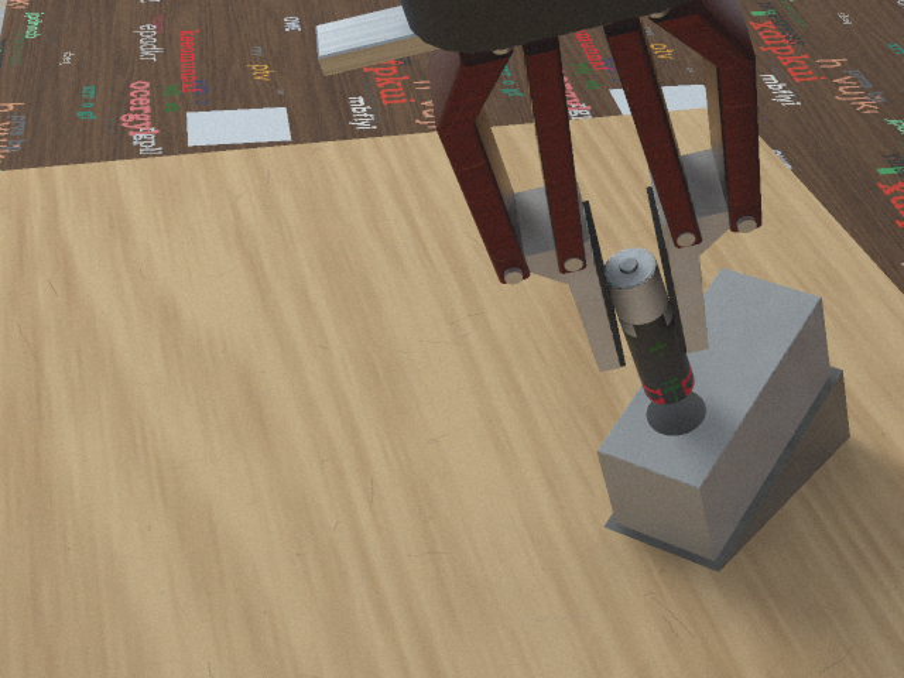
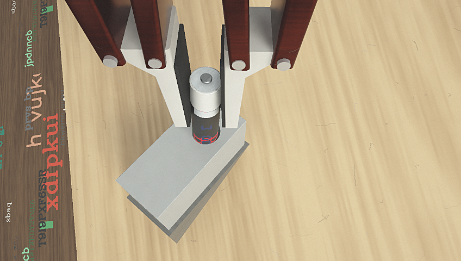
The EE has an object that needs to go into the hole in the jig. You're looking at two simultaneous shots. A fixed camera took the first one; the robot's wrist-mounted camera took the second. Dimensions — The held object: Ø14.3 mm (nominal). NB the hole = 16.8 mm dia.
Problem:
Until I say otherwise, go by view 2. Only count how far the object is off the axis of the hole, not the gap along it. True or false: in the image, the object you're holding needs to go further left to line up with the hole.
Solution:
False
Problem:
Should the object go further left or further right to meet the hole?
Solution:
right
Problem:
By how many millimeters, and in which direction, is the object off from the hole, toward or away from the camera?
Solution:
4.5 mm toward the camera
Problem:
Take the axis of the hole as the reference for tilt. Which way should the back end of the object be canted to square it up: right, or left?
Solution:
It should be canted left.
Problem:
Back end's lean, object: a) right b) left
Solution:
a
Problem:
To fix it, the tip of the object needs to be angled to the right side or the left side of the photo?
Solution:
It needs to be angled to the right side.
